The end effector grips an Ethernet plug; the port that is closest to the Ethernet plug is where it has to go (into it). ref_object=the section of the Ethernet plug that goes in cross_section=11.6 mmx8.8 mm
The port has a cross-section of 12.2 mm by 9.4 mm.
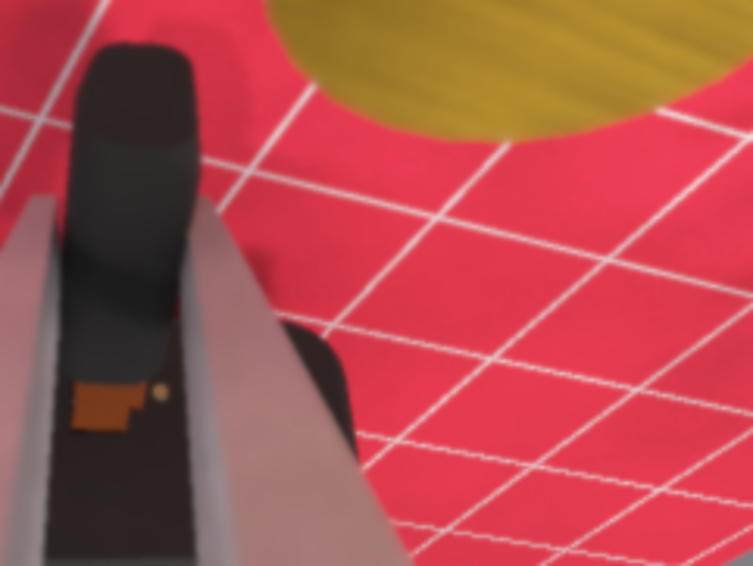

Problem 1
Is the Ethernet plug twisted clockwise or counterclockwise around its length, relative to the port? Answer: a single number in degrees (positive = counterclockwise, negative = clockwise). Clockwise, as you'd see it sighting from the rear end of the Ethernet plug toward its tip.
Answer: -1.6

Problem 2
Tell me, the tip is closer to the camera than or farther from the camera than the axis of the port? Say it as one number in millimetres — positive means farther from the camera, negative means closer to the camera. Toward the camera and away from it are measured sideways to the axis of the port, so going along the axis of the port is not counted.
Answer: -4.7

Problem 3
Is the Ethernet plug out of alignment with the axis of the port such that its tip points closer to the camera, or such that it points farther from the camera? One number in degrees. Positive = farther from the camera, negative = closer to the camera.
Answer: -1.4

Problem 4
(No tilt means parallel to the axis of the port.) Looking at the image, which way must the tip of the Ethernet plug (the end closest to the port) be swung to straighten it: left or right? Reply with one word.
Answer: right

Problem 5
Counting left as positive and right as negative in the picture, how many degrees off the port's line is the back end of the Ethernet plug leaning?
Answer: -2.5°

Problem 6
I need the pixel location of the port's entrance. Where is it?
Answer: (96, 392)

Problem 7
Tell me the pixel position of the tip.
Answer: (99, 390)

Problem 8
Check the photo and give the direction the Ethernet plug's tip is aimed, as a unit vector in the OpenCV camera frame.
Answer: [-0.09, 0.67, 0.74]

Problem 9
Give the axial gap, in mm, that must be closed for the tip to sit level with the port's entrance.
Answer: 8.8 mm

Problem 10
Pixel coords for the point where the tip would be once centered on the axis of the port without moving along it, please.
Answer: (99, 358)

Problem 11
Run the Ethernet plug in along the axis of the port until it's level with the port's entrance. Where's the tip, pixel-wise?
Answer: (96, 423)
